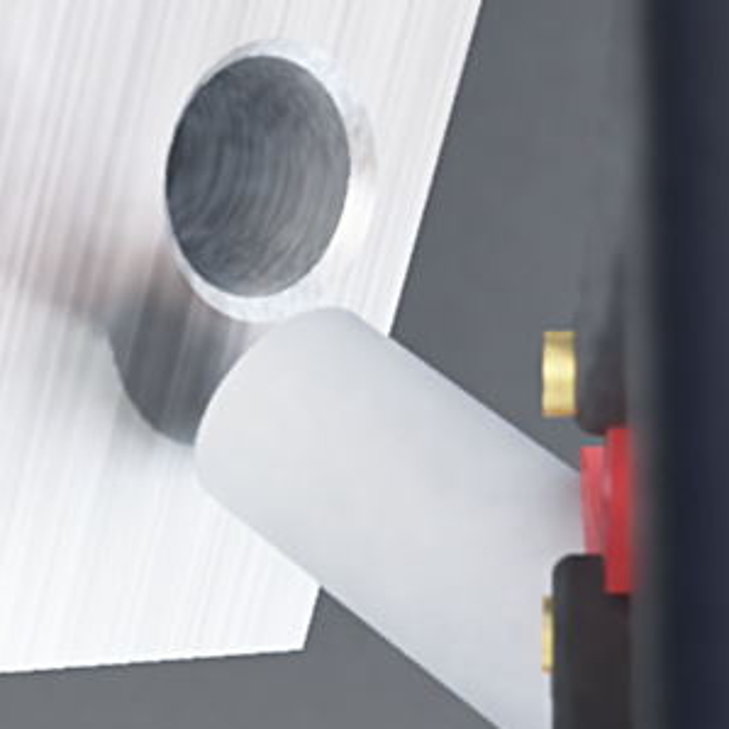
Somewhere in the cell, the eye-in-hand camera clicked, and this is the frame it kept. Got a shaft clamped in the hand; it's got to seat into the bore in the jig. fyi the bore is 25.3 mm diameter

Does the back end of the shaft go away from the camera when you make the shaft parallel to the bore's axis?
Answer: No
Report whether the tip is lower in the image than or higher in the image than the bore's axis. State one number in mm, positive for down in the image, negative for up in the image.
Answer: 21.6
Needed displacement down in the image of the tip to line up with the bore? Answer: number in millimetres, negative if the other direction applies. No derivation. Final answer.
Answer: -21.6
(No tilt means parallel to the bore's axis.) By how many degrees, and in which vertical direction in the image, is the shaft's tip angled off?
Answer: 15° up
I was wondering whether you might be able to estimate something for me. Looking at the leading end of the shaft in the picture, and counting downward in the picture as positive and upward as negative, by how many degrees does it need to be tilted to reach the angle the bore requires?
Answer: +15°
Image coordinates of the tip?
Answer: (287, 407)
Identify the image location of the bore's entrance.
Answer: (278, 184)
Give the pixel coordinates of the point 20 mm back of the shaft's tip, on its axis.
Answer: (429, 515)
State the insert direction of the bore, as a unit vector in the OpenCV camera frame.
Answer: [-0.83, -0.34, 0.44]
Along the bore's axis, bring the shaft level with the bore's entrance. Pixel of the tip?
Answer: (223, 382)
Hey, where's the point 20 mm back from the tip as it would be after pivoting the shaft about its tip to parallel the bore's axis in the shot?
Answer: (432, 466)
